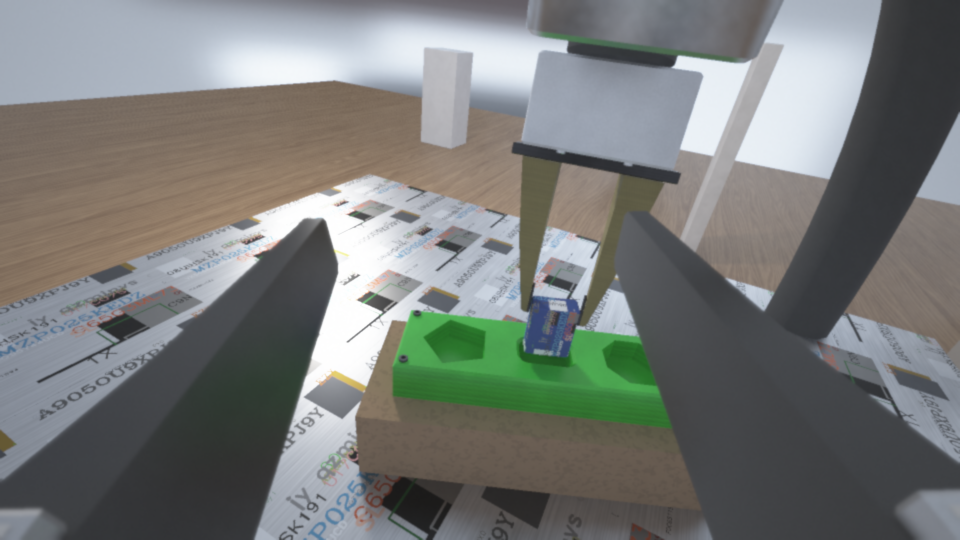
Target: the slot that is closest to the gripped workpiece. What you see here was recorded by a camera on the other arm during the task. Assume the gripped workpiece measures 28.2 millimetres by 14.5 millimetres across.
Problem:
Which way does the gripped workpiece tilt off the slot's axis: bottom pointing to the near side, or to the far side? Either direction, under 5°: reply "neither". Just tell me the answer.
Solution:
neither
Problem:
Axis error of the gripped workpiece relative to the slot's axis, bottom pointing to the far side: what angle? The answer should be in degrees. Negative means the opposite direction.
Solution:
0
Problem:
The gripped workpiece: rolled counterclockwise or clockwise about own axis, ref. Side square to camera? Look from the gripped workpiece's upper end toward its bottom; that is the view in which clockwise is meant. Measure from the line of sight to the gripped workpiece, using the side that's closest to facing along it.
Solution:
Counterclockwise
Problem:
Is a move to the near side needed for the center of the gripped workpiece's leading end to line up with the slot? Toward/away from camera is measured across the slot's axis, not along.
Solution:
No
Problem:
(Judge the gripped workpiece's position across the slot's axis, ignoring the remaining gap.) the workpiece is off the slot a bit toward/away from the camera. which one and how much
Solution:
toward, 3 mm
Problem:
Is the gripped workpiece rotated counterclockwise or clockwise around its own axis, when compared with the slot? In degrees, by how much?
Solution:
0°
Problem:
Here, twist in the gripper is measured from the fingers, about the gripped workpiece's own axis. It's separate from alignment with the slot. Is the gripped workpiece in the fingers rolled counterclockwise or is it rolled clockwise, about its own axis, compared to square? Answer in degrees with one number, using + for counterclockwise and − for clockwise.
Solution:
13
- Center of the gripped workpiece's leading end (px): (545, 347)
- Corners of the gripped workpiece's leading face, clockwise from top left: (524, 338), (564, 343), (567, 357), (524, 352)
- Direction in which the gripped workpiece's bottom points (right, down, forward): [-0.10, 0.85, 0.51]
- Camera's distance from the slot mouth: 27.8 cm
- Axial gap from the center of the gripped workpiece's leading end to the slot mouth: 5 mm
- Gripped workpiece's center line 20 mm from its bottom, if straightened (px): (551, 323)
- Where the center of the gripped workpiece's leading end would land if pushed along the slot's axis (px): (543, 353)
